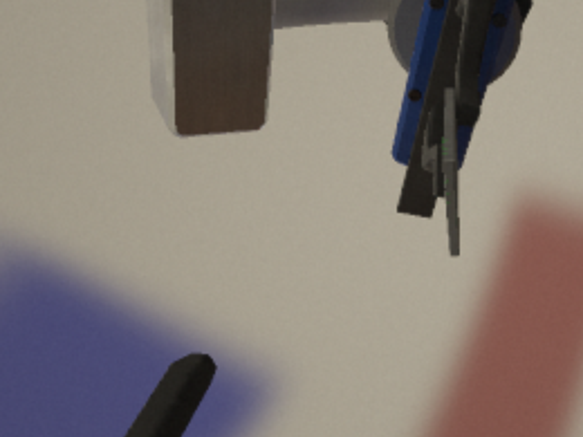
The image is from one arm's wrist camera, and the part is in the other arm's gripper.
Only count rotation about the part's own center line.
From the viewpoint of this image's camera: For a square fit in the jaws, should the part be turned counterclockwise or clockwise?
Clockwise
